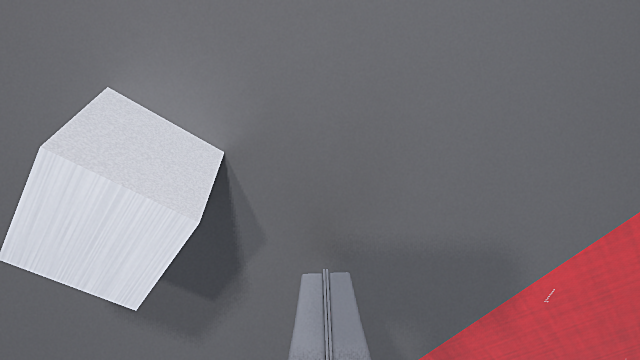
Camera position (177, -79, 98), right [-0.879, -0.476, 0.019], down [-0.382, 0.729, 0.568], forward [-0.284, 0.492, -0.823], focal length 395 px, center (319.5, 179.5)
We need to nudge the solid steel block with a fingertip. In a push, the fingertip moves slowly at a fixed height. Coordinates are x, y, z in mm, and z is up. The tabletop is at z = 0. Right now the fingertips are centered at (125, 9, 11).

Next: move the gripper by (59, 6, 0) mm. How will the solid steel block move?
It slides, and turns clockwise by about 40° (seen from above).

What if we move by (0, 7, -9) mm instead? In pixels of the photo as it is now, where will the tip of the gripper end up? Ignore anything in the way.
(315, 277)

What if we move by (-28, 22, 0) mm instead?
(363, 344)
